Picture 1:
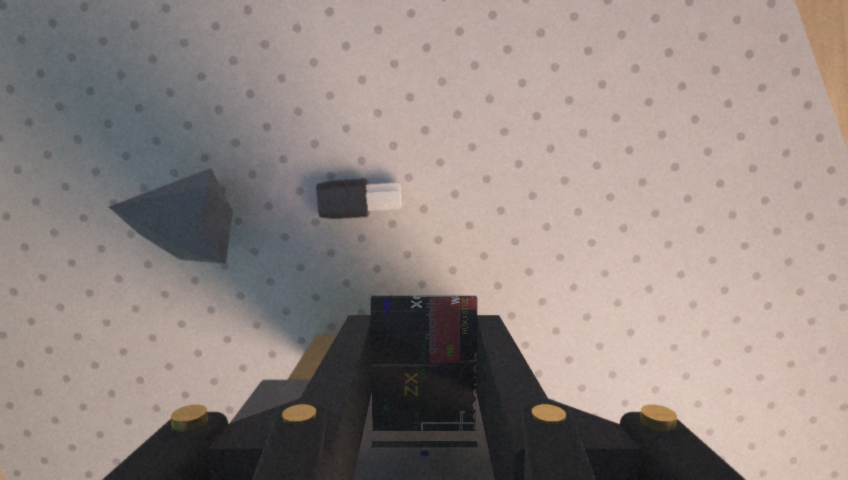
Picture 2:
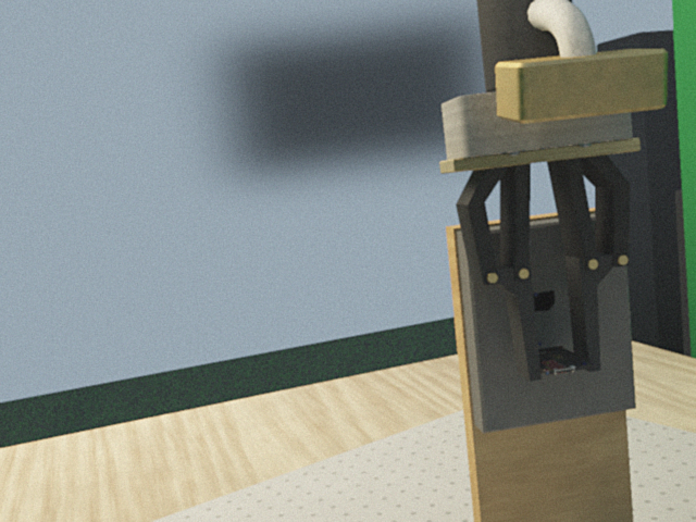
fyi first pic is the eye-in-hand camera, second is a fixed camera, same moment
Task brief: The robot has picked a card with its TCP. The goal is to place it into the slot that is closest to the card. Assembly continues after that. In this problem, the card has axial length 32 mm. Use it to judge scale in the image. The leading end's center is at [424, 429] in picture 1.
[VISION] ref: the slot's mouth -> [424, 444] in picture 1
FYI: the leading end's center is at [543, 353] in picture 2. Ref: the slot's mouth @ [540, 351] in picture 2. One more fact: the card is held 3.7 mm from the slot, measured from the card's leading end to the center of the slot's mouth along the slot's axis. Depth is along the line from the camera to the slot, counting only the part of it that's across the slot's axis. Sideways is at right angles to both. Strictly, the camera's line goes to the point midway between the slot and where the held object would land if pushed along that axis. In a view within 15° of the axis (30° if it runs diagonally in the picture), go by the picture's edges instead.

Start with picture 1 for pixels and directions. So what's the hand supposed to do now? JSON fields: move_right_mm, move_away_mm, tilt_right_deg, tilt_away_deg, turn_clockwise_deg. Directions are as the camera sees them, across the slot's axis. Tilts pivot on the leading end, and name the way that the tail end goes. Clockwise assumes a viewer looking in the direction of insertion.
{"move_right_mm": 0.1, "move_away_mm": -0.2, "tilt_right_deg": 0, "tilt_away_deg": 0, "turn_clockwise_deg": 0}
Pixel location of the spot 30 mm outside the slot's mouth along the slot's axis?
[424, 320]
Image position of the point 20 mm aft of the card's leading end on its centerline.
[423, 347]
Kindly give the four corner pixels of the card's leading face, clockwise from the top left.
[373, 426], [474, 426], [475, 431], [372, 431]
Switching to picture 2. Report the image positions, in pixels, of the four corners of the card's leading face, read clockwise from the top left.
[520, 355], [565, 348], [565, 352], [521, 359]
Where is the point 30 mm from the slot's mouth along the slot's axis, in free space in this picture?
[564, 366]
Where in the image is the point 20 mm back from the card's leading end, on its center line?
[559, 363]
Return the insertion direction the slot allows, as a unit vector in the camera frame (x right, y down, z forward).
[-0.14, -0.12, 0.98]
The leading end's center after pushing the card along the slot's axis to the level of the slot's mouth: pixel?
[540, 352]
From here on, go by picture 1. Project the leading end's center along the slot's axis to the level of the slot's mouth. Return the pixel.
[424, 443]
